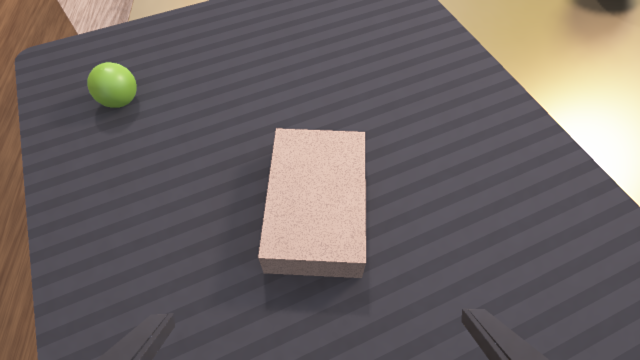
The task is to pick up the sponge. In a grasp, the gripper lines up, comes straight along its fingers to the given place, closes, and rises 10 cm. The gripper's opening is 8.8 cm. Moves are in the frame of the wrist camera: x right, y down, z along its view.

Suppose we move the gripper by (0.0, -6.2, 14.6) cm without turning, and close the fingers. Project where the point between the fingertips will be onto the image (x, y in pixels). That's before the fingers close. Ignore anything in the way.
(319, 149)

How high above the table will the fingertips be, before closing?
3.6 cm

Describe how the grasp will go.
The fingers miss it, and close on air.
